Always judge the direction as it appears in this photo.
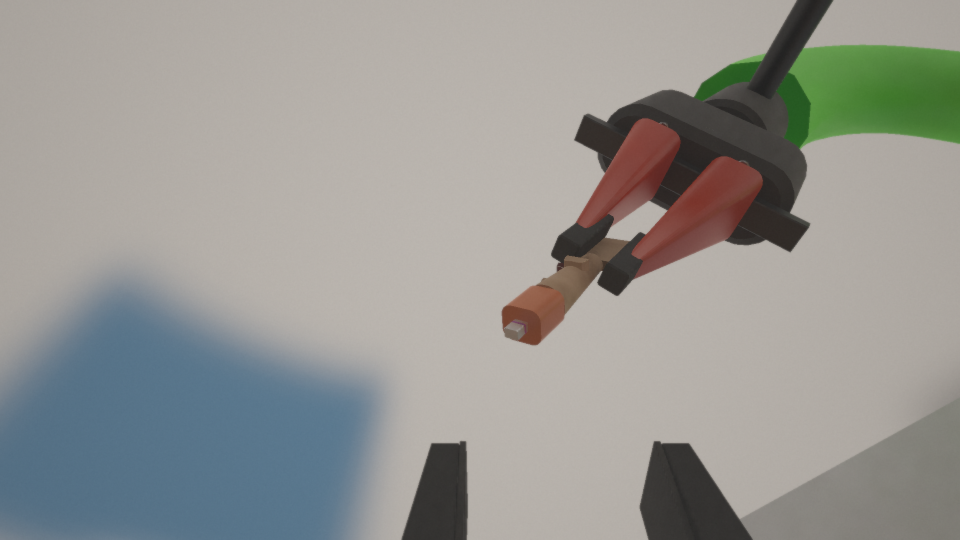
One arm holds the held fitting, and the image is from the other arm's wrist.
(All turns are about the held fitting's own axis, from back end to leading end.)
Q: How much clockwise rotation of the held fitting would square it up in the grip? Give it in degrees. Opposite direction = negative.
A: 23
